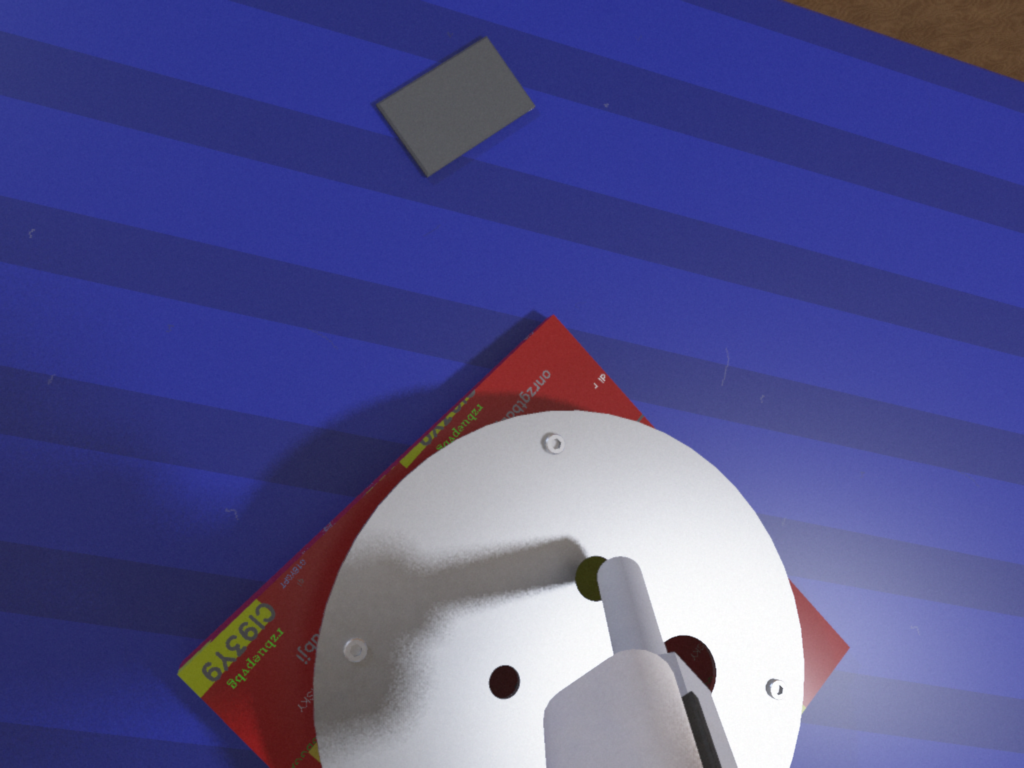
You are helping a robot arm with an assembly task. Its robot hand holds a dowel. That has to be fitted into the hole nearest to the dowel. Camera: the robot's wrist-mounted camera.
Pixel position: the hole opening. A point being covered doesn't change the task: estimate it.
(596, 578)

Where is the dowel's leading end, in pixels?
(619, 576)

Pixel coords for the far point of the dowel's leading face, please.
(641, 581)

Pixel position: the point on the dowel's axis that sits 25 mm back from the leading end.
(636, 641)

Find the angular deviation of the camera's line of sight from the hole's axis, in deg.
24 degrees

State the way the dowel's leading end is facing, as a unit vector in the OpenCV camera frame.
[0.00, -0.28, 0.96]

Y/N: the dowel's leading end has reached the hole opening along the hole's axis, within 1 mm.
no

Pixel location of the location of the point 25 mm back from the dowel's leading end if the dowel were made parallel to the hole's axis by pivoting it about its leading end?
(675, 584)

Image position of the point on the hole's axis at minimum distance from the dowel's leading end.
(615, 581)

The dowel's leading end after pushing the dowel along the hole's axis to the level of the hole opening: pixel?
(600, 573)

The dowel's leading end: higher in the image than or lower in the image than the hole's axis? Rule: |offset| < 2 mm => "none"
none

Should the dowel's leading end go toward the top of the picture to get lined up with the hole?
no

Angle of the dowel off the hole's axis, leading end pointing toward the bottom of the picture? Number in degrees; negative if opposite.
-28

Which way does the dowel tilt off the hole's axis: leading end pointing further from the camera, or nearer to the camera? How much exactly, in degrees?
further, 13 degrees

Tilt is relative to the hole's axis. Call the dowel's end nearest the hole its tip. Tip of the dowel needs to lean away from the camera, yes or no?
No

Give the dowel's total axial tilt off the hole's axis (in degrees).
30 degrees
